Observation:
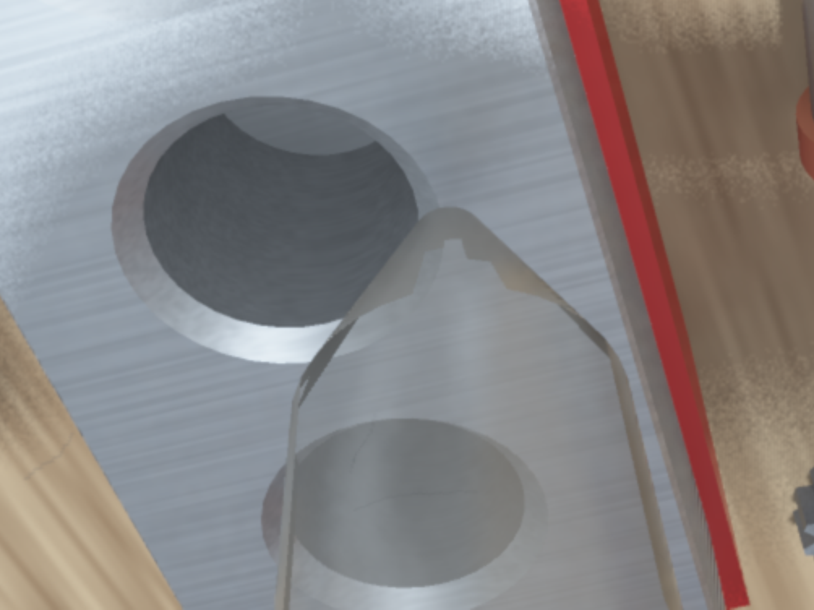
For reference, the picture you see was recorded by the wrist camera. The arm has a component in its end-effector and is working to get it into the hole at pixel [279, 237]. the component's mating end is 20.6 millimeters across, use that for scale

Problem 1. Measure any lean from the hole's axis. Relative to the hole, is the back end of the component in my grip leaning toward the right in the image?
Yes
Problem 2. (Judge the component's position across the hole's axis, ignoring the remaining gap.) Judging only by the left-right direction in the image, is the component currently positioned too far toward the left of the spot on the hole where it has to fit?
No
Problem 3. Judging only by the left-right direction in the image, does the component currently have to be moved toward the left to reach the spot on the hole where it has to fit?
Yes
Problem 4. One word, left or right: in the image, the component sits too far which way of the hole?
right
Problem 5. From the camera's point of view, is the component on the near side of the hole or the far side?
The near side.
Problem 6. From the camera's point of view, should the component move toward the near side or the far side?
Toward the far side.
